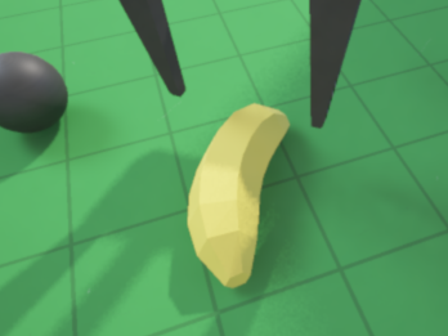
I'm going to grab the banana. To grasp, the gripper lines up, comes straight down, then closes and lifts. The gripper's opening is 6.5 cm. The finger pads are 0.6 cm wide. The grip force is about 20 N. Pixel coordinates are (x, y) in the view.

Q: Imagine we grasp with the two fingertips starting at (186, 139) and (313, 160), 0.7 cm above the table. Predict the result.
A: It's held firmly, and lifts cleanly.
